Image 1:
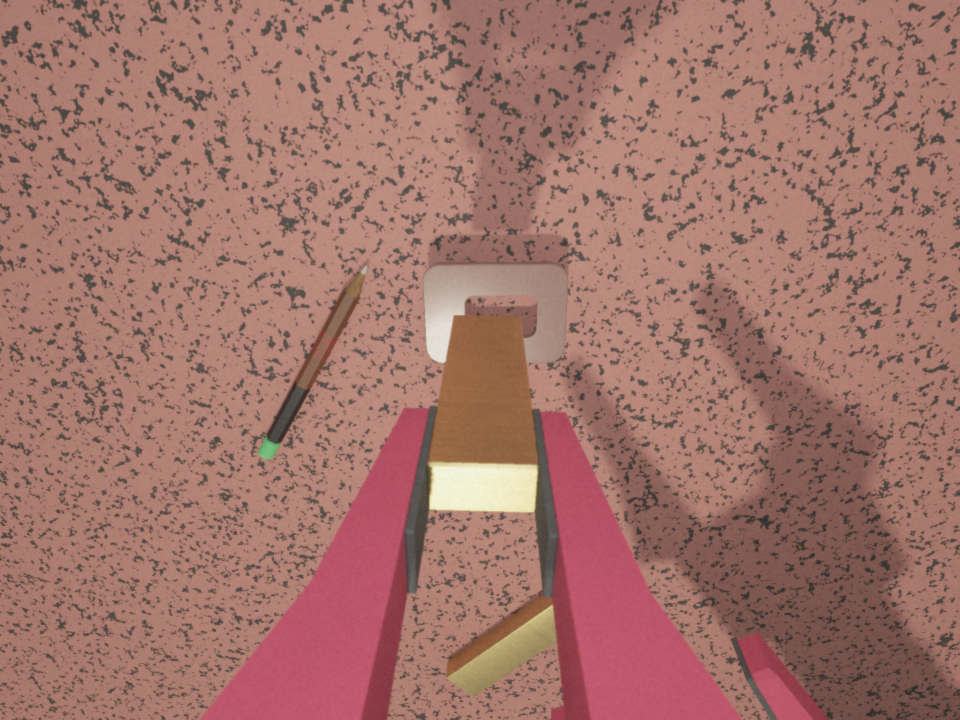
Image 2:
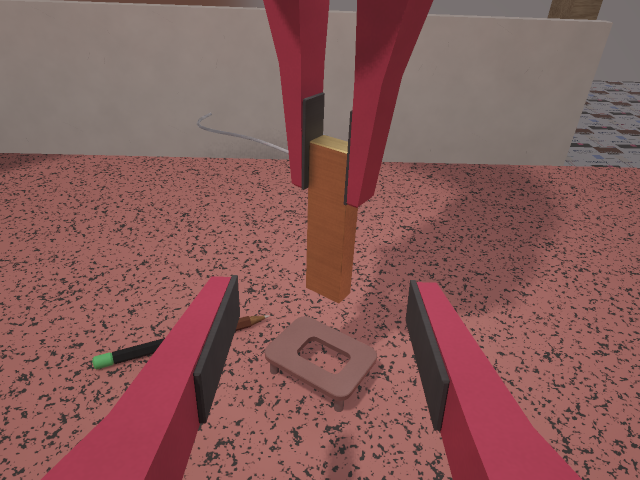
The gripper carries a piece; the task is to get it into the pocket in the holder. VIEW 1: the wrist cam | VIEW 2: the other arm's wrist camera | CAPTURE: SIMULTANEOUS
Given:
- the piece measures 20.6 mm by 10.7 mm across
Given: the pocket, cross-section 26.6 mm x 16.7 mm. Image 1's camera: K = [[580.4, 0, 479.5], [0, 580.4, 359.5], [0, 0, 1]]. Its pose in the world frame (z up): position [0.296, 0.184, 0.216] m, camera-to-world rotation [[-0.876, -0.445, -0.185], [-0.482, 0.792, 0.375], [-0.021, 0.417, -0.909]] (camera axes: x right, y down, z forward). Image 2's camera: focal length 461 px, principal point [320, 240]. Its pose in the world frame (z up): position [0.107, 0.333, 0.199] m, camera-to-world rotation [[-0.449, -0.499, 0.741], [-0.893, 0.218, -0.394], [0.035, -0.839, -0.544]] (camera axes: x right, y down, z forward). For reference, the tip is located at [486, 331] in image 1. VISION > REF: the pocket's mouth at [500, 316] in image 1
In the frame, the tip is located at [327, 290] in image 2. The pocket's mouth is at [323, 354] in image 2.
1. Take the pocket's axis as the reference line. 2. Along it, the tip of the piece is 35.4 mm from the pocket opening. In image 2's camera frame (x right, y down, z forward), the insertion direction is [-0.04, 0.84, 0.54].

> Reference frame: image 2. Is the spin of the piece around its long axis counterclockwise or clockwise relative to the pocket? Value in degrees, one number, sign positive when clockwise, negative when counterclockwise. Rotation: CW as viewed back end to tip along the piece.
2
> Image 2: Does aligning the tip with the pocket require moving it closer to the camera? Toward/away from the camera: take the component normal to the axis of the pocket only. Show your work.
Image 2: tip at [327, 290], pocket at [323, 354]
Image 1: tip at [486, 331], pocket at [500, 316]
Let g be the gap along the axis, d the offset away from image 2's camera, and s the offset to the right in image 2
s ≈ 0.3 mm
In image 2 it looks 31.3 mm out along the axis: 0.68 g + 0.73 d = 31.3
In image 1 it looks 4.3 mm out along the axis: 0.35 g - 0.82 d - 0.45 s = 4.3
Solving: g = 35.5 mm, d = 9.8 mm
=> yes
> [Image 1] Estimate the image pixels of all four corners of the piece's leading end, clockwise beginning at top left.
[455, 315], [519, 317], [517, 346], [454, 344]
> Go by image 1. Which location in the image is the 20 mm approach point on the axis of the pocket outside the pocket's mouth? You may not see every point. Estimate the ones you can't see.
[501, 337]
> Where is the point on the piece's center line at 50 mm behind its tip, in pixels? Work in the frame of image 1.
[484, 412]
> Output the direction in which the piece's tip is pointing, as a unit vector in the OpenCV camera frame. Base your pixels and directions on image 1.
[0.02, -0.42, 0.91]
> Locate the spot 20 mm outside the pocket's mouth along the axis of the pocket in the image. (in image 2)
[325, 326]
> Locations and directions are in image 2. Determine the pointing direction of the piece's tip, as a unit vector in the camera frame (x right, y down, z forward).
[-0.04, 0.84, 0.54]
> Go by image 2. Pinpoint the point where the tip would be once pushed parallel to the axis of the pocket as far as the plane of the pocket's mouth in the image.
[325, 341]
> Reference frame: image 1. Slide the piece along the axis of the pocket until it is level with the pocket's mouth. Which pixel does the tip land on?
[487, 295]
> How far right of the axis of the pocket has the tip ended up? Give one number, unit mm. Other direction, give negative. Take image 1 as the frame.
-4.7
